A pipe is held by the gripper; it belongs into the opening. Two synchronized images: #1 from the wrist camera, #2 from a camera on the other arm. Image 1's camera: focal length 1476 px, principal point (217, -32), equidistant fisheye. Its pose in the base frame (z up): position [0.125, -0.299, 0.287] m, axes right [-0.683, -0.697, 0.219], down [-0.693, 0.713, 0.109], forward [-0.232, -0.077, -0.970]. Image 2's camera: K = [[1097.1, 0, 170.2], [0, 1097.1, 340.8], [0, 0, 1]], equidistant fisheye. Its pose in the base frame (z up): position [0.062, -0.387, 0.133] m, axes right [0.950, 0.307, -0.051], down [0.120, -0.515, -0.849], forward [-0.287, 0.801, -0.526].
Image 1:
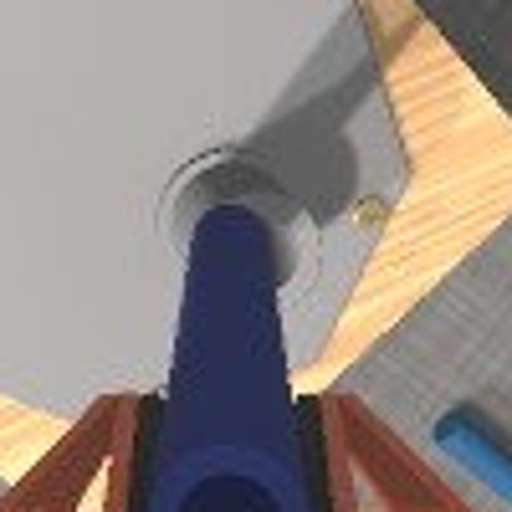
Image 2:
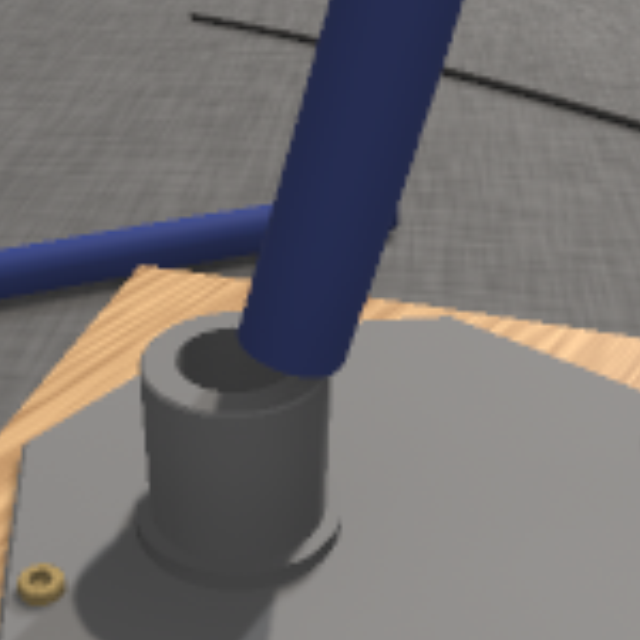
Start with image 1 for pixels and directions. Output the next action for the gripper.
Tilt the pipe's back end 13° to the right and 7° toward the bottom of the picture, pivoting on its tip. Shift the pipe 5 mm to the right and 3 mm toward the bottom of the picture. Then guide it straight in.
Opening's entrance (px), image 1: (260, 256)
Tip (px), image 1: (230, 242)
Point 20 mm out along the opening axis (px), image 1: (293, 296)
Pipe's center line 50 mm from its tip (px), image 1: (229, 311)
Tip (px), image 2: (291, 345)
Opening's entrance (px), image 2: (235, 358)
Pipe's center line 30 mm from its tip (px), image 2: (369, 91)
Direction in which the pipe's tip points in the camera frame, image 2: [-0.21, 0.83, 0.52]
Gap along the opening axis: 2 mm
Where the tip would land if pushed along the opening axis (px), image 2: (291, 358)
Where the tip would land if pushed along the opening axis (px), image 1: (227, 239)
